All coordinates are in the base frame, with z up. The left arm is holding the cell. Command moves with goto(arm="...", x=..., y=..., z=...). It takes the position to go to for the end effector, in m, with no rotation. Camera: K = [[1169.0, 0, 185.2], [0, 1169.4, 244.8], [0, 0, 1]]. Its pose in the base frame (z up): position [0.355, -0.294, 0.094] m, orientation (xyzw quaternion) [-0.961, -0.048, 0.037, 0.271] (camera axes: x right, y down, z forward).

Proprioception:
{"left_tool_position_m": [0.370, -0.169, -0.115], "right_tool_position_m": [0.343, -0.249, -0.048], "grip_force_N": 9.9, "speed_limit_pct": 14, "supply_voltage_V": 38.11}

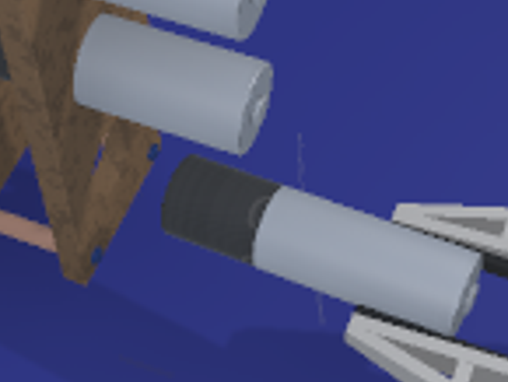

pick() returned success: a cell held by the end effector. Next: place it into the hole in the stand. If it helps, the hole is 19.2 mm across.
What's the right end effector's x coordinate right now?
0.343

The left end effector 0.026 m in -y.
goto(arm="left", x=0.370, y=-0.195, z=-0.115)

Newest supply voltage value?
38.11 V
